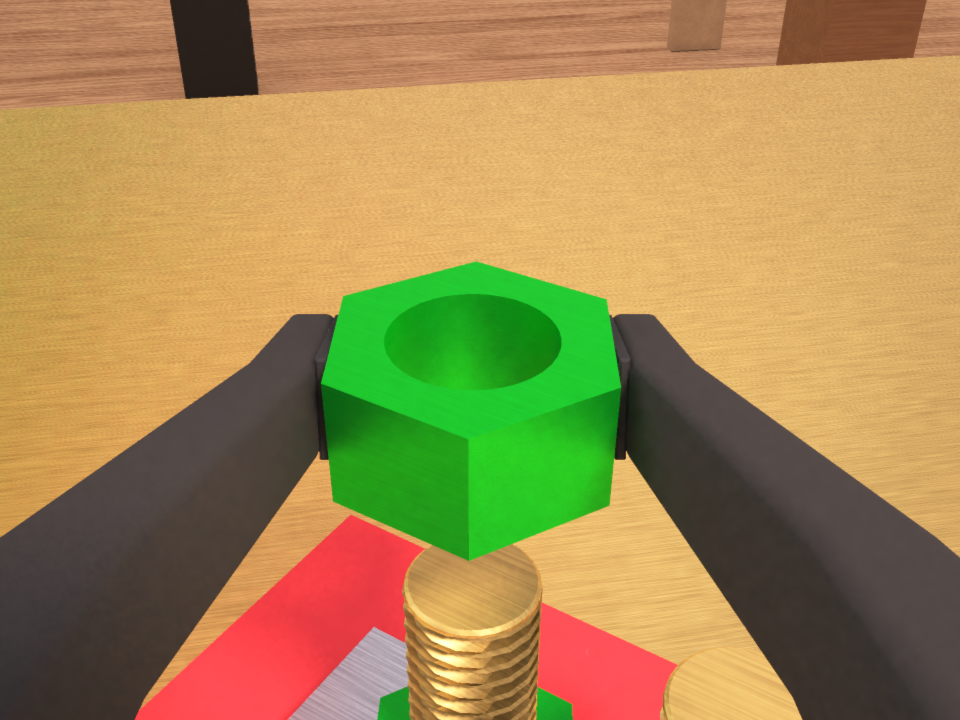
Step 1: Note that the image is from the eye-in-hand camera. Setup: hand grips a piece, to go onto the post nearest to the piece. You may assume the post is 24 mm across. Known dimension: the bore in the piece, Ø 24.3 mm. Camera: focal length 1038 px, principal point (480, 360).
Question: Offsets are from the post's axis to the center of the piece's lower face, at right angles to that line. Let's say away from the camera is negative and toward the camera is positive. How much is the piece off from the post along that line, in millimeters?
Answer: +4 mm
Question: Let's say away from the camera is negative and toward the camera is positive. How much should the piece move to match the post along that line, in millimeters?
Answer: -4 mm
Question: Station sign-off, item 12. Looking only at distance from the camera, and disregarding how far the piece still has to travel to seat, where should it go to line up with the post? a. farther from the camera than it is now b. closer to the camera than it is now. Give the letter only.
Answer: a
